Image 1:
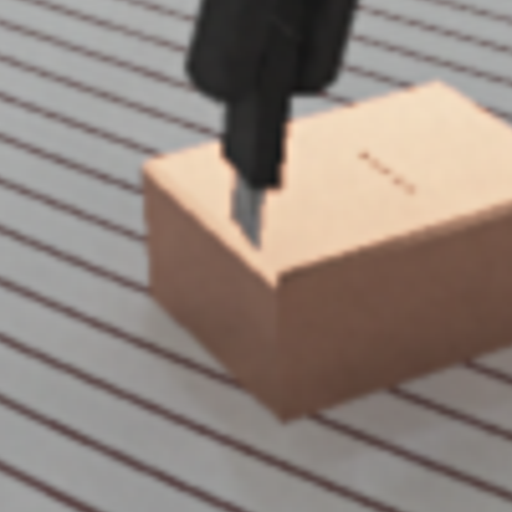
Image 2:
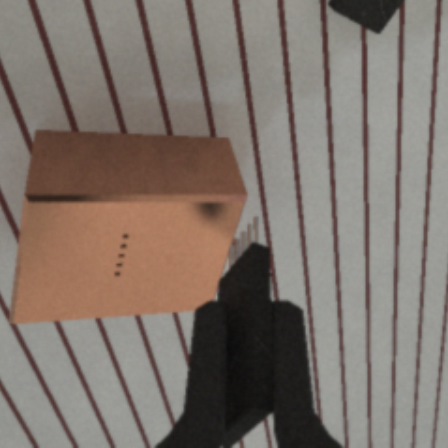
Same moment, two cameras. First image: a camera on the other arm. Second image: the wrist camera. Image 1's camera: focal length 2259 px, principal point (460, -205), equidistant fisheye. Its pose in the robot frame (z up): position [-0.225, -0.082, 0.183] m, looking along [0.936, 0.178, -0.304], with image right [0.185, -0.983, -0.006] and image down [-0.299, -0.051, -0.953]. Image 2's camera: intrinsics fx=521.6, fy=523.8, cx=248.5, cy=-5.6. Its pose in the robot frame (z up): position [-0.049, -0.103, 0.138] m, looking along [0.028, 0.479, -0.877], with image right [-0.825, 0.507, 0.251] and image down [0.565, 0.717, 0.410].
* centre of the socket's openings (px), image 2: (121, 256)
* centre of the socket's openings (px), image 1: (387, 171)
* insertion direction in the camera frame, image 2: [-0.25, -0.41, 0.88]
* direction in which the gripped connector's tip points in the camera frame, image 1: [-0.11, 0.99, 0.07]
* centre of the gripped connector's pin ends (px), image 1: (244, 234)

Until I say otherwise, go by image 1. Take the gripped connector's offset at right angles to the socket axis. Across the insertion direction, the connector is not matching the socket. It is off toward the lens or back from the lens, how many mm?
Toward the lens, 18.1 mm.

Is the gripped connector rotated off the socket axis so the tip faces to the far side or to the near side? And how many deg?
near side, 13°
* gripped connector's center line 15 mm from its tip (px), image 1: (257, 101)
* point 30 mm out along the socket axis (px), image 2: (129, 429)
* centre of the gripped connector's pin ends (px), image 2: (243, 232)
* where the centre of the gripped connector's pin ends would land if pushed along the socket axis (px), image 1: (245, 251)

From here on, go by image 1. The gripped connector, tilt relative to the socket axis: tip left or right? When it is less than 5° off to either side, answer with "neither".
left

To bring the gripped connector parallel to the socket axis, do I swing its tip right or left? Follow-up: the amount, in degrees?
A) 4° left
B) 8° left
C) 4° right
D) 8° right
D

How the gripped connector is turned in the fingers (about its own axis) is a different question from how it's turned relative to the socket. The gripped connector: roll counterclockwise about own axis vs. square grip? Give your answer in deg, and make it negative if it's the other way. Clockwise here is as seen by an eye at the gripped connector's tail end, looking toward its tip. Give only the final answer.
-29

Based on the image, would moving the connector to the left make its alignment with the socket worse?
Yes

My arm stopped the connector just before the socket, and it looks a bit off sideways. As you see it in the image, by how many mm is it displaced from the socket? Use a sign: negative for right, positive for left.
+16.3 mm
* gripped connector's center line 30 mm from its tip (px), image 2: (241, 406)
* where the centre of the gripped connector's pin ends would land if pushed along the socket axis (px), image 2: (241, 223)

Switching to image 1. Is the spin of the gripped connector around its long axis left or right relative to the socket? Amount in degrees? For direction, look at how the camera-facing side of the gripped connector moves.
left, 14°
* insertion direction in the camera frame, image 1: [0.01, 0.95, 0.30]

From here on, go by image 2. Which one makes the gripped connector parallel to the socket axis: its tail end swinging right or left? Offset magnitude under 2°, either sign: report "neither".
right
